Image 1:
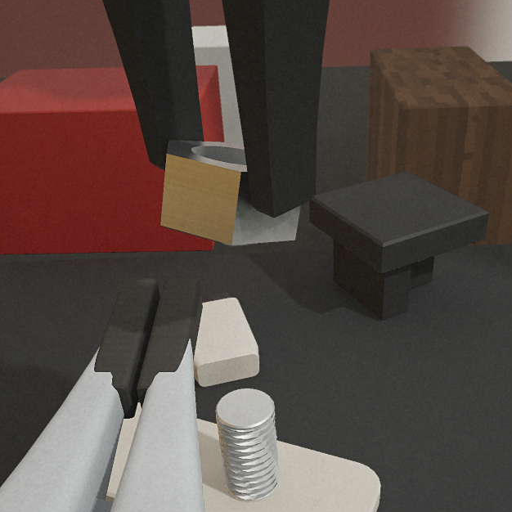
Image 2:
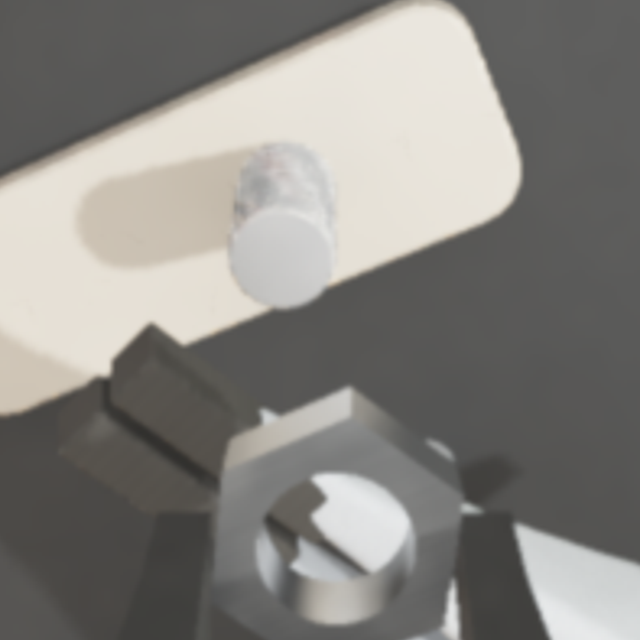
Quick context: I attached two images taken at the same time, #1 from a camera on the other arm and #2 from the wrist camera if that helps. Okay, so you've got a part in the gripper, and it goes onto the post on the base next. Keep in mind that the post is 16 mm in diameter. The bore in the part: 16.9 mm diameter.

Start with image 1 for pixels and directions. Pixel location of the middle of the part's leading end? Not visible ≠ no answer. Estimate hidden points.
(227, 223)
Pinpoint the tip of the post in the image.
(244, 406)
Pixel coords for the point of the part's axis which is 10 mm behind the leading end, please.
(233, 174)
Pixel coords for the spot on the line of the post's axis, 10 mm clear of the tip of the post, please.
(241, 377)
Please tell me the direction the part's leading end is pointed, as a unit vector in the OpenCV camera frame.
[-0.16, 0.91, 0.38]
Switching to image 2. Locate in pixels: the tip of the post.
(281, 260)
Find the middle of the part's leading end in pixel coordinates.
(336, 512)
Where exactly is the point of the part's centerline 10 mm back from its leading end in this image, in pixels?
(335, 539)
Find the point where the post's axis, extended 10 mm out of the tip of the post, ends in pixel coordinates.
(279, 290)
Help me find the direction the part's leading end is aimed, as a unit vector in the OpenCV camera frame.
[0.01, -0.32, 0.95]
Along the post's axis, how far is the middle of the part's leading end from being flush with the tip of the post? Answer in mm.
57.9 mm
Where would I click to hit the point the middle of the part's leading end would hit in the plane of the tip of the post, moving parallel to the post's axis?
(335, 296)
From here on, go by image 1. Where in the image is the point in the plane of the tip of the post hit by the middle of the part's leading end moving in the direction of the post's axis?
(247, 432)
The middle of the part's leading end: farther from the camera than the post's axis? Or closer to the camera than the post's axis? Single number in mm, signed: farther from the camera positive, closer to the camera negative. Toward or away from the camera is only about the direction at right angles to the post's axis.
-9.6
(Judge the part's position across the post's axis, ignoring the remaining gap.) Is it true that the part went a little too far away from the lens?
No
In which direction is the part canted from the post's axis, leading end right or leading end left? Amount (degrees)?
12 deg left
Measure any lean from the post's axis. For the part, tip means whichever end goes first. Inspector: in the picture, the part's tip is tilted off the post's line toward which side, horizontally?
Left
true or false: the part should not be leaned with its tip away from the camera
false
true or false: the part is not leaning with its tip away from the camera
true
